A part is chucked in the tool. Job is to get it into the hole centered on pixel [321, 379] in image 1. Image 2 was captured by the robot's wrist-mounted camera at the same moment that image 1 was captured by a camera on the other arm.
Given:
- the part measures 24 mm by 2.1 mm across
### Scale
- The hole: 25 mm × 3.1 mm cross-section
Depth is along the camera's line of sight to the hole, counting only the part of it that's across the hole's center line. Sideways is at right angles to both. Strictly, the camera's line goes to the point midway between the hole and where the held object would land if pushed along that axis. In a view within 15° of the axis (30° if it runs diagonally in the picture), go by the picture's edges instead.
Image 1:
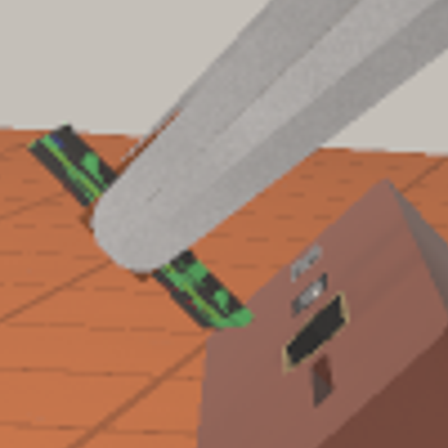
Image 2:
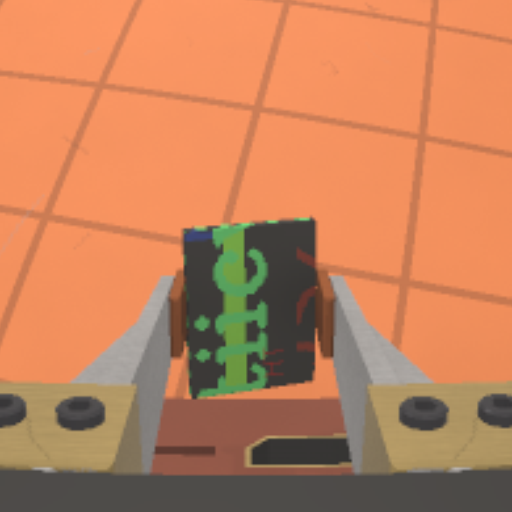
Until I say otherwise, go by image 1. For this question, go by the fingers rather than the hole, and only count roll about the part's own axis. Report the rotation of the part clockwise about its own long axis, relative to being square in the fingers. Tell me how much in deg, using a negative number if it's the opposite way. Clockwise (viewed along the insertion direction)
-17
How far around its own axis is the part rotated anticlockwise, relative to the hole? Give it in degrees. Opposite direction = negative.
17
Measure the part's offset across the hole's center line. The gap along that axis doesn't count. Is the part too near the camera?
No
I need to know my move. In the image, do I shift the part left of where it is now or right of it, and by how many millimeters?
Right of it, 4 mm
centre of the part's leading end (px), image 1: (228, 323)
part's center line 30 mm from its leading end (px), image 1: (57, 148)
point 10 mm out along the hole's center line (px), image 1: (264, 320)
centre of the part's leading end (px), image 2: (252, 388)
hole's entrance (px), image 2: (148, 450)
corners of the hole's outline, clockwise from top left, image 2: (85, 444), (215, 447), (214, 455), (82, 452)
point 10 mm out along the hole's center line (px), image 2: (145, 403)
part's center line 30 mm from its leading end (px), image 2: (250, 234)
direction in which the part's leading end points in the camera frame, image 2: [0.01, 0.95, 0.30]
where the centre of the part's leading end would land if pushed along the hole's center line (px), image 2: (252, 435)
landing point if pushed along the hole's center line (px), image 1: (283, 379)
